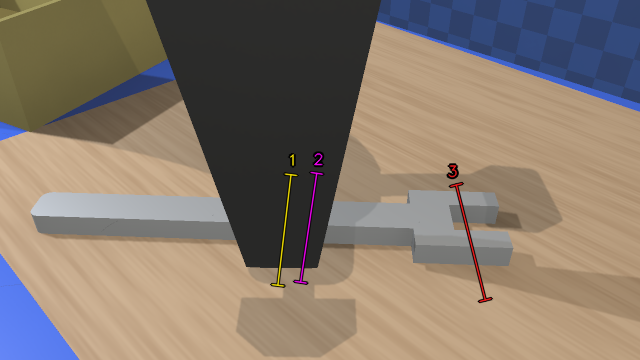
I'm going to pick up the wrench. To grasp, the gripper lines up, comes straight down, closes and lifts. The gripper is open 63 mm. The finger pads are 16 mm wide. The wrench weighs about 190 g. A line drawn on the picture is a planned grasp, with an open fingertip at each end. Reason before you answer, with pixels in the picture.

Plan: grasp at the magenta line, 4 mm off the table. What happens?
Open fingertips: (300, 282) and (316, 173)
Way in: clear.
The fingers overlap it by 4 mm from their tips.
Width at the pads: 14 mm
Once gripped, the pads press on it head-on.
Weight: about 190 g
Center of mass: (288, 220), 8 mm horizontally from the middle of where it's gripped
The pads can hold that.
Answer: It's held firmly, and lifts cleanly.
